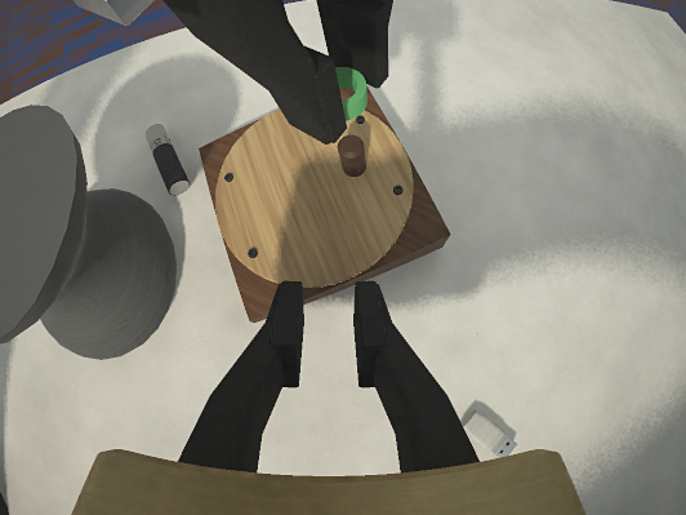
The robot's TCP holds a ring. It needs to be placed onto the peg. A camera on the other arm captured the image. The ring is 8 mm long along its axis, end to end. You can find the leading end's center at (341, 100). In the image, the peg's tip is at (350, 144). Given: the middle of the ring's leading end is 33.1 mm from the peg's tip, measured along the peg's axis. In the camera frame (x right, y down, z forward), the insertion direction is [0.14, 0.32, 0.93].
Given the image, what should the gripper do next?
It's lined up and straight, so push it straight on.
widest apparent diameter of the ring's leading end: 51 px
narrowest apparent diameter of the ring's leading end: 40 px
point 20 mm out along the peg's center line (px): (345, 119)
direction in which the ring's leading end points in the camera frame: [0.14, 0.33, 0.93]
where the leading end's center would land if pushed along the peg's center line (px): (350, 144)
